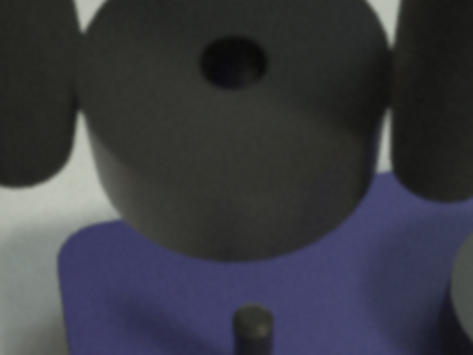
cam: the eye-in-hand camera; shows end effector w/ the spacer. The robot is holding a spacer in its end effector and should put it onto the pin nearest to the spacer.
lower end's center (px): (236, 139)
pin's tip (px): (252, 316)
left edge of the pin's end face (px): (240, 316)
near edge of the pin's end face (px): (253, 327)
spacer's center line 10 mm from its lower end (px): (234, 85)
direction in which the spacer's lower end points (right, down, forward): [0.03, 0.44, 0.90]
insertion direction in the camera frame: [0.03, 0.49, 0.87]

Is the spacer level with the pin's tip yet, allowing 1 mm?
no
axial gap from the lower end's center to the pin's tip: 0.0393 m
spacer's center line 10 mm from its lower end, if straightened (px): (234, 81)
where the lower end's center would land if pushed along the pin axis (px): (241, 306)
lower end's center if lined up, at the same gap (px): (251, 150)

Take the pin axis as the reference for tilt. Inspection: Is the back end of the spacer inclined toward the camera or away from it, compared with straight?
The back end is inclined 3.2° toward the camera.

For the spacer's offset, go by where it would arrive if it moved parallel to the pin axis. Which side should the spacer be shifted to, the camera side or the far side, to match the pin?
The camera side, 1.7 mm.

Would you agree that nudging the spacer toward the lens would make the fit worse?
No
